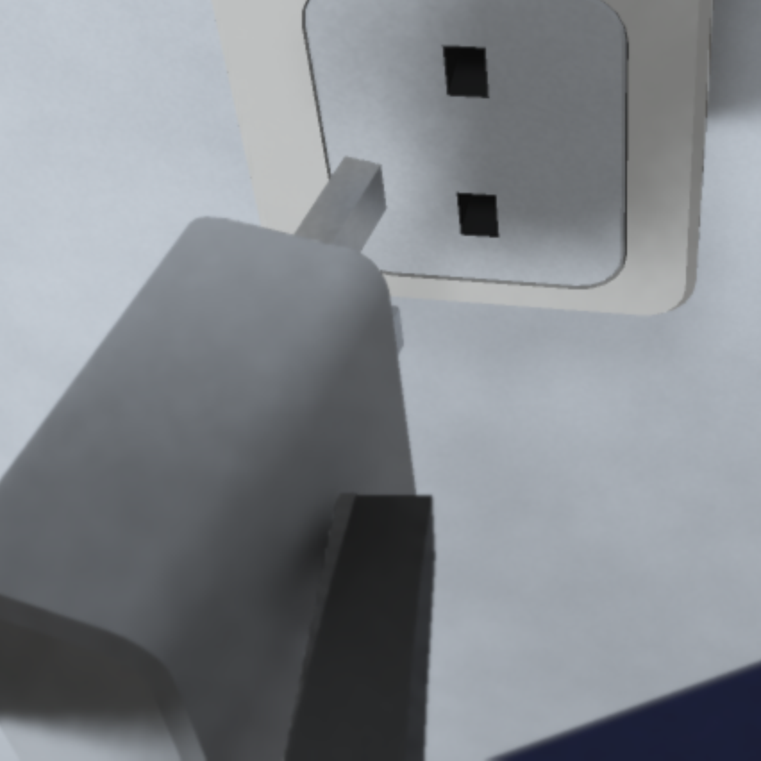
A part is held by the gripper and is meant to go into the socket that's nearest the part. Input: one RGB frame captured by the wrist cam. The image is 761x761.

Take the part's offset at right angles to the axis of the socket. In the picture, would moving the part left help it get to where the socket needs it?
No
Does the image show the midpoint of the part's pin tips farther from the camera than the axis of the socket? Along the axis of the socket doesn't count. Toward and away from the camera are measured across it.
Yes
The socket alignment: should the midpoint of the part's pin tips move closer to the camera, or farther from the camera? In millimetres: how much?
2 mm closer
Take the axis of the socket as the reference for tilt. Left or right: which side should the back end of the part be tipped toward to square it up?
Right
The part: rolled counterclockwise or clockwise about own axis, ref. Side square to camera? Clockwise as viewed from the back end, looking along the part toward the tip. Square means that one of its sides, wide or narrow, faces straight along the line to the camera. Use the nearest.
Counterclockwise
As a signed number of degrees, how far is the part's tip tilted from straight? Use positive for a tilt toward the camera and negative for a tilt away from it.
+5°
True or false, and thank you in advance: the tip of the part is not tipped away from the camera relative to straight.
True
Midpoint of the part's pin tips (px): [378, 252]
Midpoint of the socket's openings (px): [472, 146]
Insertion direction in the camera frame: [0.13, -0.63, 0.77]
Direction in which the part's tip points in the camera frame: [0.32, -0.63, 0.71]
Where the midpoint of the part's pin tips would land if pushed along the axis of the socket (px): [412, 145]
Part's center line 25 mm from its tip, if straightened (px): [318, 439]
